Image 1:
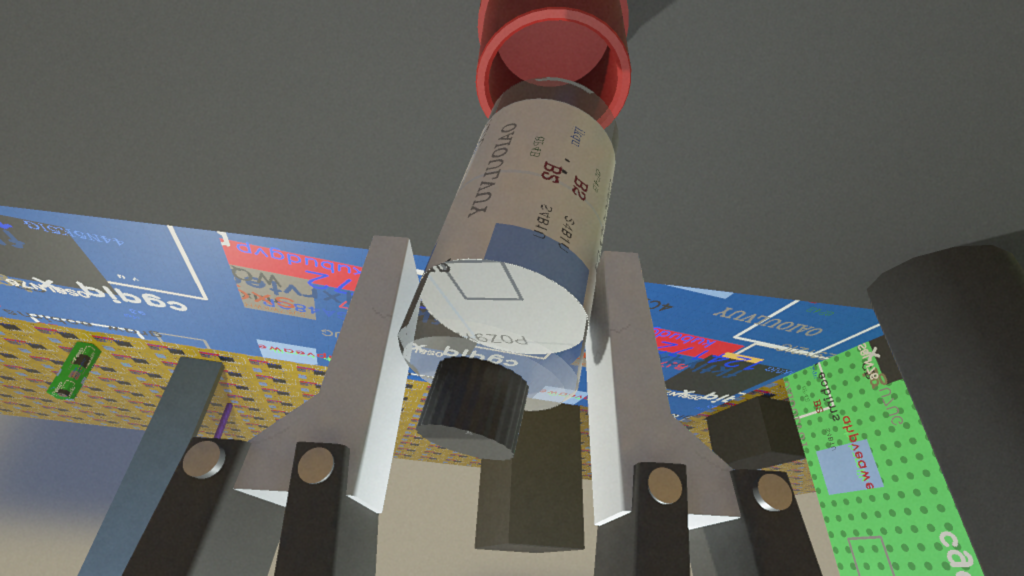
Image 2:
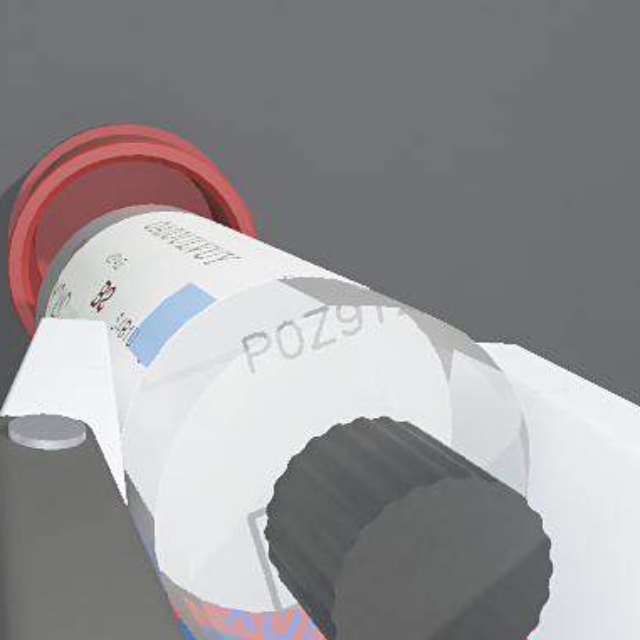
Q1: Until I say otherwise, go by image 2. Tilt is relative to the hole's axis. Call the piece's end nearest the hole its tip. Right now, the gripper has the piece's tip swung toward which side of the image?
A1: Left
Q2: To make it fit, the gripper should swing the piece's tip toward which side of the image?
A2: Right
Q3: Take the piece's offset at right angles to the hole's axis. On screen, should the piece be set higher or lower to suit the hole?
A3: higher
